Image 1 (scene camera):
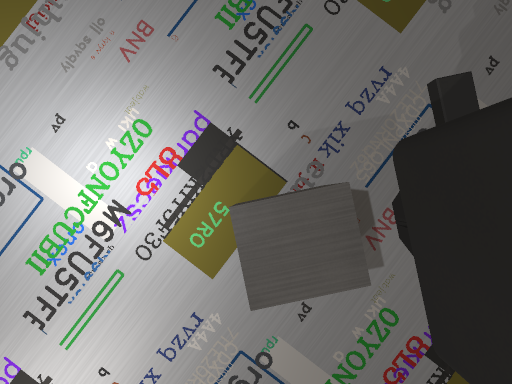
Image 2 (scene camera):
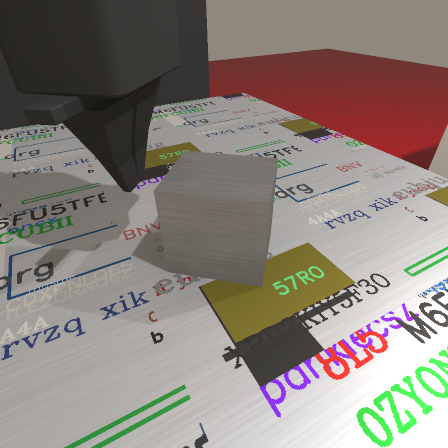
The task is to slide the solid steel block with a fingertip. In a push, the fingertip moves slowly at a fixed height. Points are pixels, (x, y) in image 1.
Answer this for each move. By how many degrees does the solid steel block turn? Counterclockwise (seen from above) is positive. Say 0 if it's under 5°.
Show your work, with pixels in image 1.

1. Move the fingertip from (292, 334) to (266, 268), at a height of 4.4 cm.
Center of mass: (292, 237)
Looking along the push, its line passes 1.9 cm left of the center of mass.
Pushing on the left turns it clockwise.
Answer: -31
